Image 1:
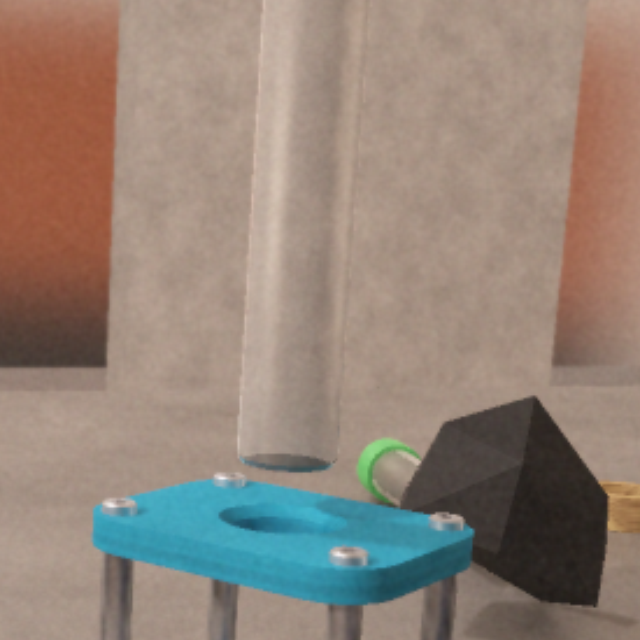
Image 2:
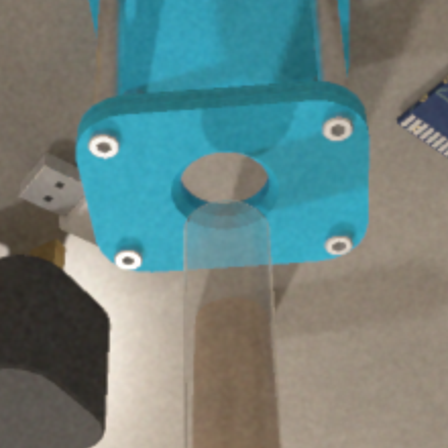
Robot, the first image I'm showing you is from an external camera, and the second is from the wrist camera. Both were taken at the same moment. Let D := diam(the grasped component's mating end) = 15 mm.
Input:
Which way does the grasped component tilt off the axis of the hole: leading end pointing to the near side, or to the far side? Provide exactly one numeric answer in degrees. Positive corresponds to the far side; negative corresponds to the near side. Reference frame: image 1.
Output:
0

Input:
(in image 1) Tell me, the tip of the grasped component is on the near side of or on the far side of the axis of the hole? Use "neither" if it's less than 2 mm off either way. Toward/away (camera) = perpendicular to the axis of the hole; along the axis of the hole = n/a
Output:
neither
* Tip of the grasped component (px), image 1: x=286, y=462
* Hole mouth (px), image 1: x=282, y=518
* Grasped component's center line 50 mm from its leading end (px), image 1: x=309, y=116
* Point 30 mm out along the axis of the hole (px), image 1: x=295, y=318
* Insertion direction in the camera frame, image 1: [-0.05, 0.97, 0.24]
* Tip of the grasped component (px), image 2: x=226, y=227
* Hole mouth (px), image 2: x=225, y=191
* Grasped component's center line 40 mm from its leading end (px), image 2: x=232, y=416
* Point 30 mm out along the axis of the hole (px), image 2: x=228, y=322
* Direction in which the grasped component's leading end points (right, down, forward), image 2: [-0.02, -0.80, 0.60]
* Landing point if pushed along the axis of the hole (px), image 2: x=225, y=191
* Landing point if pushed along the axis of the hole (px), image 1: x=283, y=518
